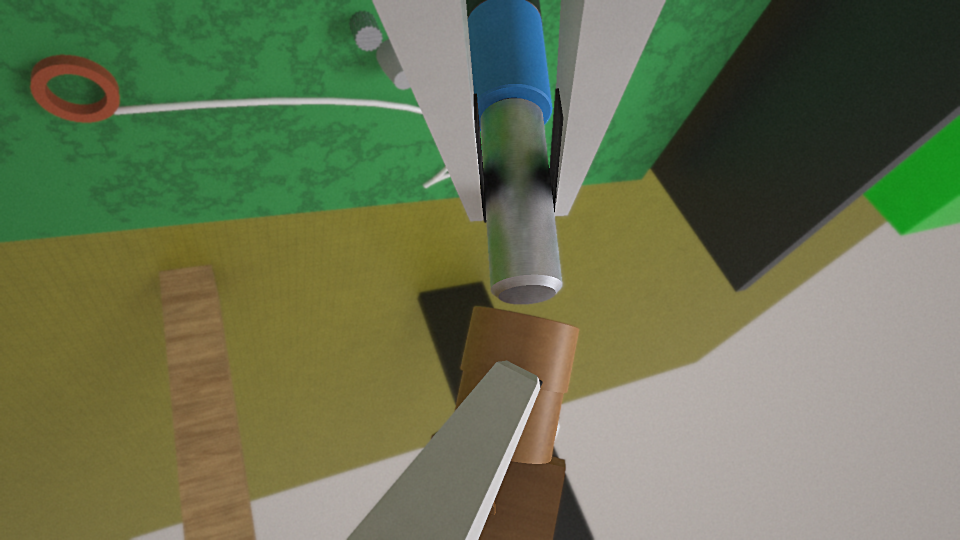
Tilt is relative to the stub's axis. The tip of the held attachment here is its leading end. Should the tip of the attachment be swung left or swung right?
It should be swung left.
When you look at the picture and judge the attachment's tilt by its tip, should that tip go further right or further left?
The tip should go further left.
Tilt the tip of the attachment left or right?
Left
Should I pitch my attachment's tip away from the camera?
Yes.
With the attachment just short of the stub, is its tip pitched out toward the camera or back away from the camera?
Out toward the camera
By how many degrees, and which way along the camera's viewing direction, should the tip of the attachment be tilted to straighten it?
13.7° away from the camera
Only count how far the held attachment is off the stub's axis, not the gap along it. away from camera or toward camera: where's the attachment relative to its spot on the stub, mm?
away from camera, 3 mm
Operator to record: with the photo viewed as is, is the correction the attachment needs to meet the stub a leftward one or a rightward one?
Rightward
